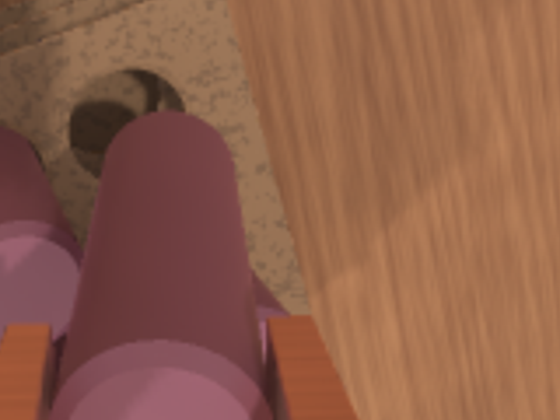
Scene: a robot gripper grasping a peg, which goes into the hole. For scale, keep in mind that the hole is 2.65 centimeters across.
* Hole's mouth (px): [129, 129]
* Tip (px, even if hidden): [168, 169]
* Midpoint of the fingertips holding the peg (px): [160, 380]
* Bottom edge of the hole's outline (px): [128, 186]
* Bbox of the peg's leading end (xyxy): [114, 118, 223, 219]
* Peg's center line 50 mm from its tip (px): [165, 290]
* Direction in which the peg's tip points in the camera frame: [0.07, -0.33, 0.94]
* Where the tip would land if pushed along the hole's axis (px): [129, 122]
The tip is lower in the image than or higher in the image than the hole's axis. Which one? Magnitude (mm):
Higher, 1.5 mm
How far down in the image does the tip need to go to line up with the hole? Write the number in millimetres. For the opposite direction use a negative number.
1.5
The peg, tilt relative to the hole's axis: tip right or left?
Right
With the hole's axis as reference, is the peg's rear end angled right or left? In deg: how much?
Left, 17°
